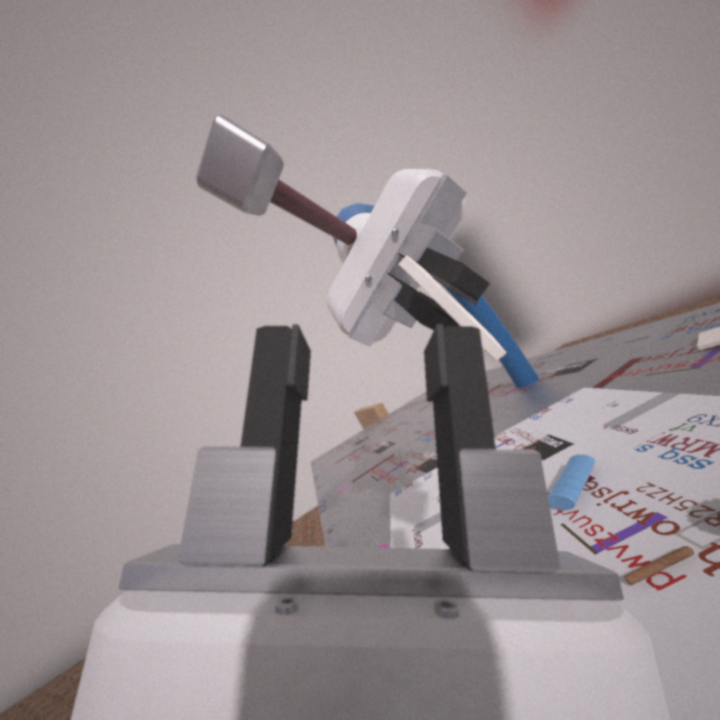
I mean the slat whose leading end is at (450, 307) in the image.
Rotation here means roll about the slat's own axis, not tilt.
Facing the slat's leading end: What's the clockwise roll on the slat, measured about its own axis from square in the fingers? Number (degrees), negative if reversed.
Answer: +12
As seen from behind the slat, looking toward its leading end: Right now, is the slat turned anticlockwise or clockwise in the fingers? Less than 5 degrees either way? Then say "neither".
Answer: anticlockwise
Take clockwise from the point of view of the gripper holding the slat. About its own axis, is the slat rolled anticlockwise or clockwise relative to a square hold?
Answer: anticlockwise
